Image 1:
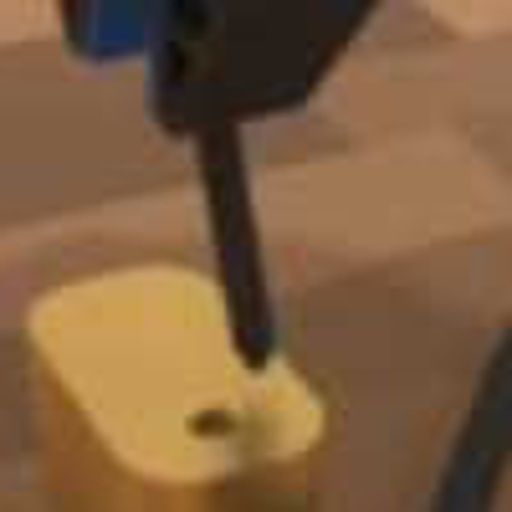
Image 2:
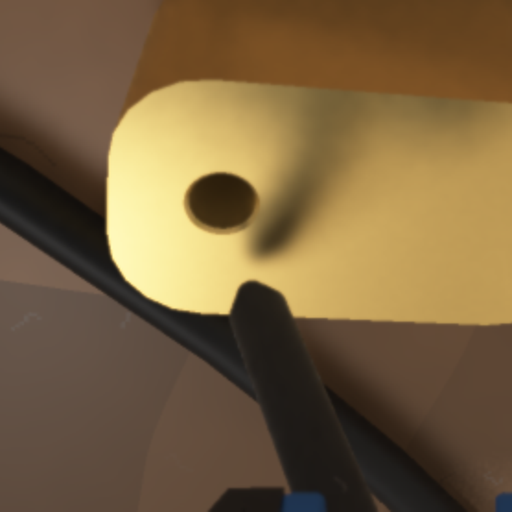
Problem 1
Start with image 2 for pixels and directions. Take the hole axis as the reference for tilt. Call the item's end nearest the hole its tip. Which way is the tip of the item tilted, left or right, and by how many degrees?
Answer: Left, 17 degrees
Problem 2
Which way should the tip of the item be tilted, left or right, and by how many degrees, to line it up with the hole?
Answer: Right, 17 degrees
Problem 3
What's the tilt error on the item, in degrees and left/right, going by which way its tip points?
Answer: 17° left
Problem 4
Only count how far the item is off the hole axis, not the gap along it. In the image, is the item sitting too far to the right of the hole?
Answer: Yes
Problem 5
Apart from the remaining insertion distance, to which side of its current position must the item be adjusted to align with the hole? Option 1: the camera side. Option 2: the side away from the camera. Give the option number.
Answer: 1
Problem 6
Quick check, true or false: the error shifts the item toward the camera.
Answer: False
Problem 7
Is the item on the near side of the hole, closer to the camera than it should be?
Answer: No
